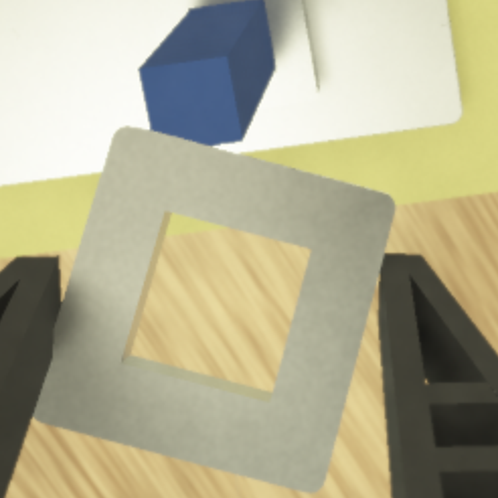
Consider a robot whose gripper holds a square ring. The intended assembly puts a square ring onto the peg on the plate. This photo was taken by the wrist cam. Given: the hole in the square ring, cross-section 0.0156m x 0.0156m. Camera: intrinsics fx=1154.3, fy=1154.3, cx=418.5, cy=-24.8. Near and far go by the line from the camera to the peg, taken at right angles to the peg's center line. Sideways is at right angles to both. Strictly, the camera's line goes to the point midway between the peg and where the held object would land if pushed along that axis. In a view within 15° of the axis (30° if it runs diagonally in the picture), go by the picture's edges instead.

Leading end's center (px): (222, 299)
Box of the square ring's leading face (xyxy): [40, 123, 397, 482]
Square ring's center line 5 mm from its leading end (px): (217, 305)
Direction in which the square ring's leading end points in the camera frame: [-0.05, 0.16, 0.99]
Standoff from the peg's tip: 71 mm
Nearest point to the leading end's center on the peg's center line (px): (56, 314)
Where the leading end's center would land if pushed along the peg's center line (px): (297, 95)
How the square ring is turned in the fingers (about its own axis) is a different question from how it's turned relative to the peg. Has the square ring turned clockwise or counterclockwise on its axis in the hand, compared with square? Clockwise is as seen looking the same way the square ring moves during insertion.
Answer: Clockwise
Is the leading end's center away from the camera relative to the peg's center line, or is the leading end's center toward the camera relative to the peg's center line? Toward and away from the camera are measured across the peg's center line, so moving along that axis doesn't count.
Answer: Toward
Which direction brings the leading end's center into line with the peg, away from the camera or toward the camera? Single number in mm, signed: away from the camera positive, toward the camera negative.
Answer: +10
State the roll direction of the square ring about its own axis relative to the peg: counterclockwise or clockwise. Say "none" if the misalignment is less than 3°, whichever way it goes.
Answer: Clockwise
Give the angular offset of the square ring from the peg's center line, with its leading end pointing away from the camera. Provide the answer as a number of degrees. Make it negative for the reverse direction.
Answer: +20.0
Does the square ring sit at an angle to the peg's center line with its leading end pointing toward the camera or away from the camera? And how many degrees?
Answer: Away, 20.0°
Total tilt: 21.0°
